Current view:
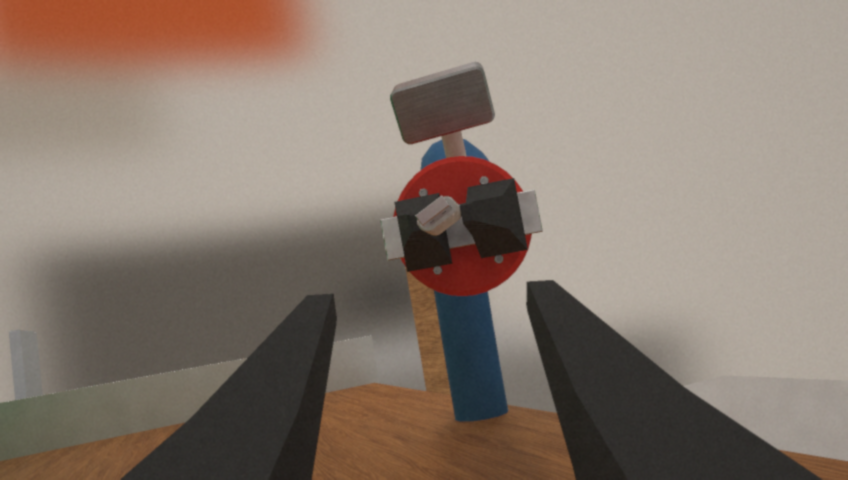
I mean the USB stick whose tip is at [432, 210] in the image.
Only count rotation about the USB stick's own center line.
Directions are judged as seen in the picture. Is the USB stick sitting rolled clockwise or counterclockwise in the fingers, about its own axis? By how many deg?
26° counterclockwise
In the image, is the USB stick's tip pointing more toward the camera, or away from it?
toward
